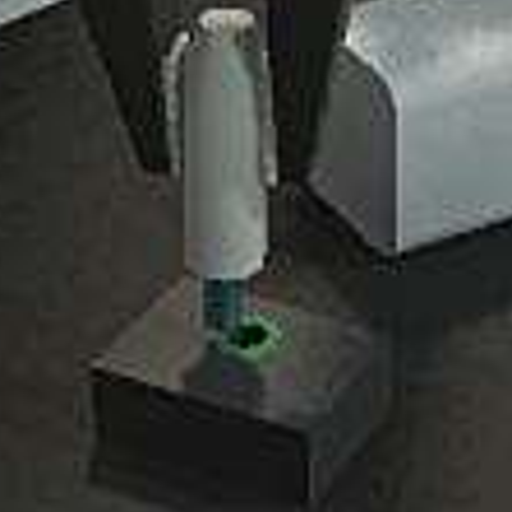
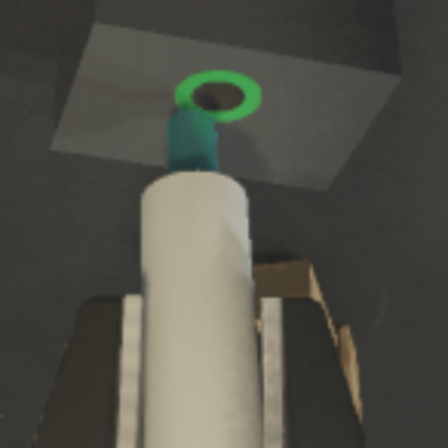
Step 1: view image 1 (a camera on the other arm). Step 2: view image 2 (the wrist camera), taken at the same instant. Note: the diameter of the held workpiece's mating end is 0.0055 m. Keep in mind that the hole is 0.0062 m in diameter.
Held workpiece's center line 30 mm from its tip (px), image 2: (200, 366)
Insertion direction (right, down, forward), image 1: [-0.03, 0.88, 0.47]
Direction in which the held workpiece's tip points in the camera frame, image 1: [-0.07, 0.89, 0.44]
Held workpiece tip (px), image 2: (190, 119)
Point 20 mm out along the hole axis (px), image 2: (219, 254)
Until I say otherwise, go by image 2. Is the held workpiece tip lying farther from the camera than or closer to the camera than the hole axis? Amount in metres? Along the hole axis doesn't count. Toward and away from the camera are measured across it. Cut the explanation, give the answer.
Farther, 0.0012 m
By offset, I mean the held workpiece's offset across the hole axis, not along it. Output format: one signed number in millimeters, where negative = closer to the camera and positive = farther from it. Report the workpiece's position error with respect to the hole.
1.2
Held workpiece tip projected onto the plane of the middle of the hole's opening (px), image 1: (223, 338)
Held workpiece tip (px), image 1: (223, 325)
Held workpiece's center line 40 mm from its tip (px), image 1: (226, 74)
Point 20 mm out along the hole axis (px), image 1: (242, 217)
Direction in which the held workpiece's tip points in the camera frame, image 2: [-0.05, -0.73, 0.68]
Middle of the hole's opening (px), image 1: (246, 335)
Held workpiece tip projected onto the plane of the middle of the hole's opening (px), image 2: (190, 102)
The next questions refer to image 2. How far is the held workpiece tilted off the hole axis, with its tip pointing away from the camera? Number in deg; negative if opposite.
2
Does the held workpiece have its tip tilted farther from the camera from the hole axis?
Yes
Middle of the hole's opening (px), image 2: (218, 96)
